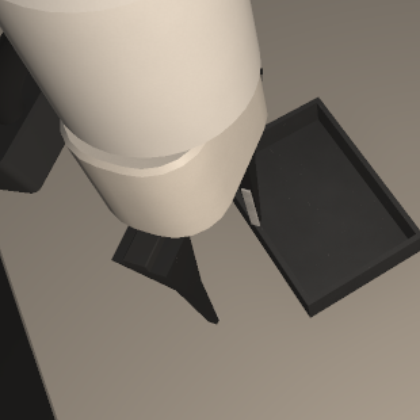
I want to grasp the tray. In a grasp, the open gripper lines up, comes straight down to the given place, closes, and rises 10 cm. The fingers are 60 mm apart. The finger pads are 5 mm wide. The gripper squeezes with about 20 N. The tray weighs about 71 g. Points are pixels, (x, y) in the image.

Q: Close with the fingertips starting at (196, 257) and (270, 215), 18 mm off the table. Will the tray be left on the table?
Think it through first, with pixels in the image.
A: Way in: clear.
The fingers overlap it by 7 mm from their tips.
Width at the pads: 3 mm
Once gripped, the pads press on it head-on.
Weight: about 71 g
Center of mass: (314, 205), 46 mm horizontally from the middle of where it's gripped
The pads can hold that.
Answer: No
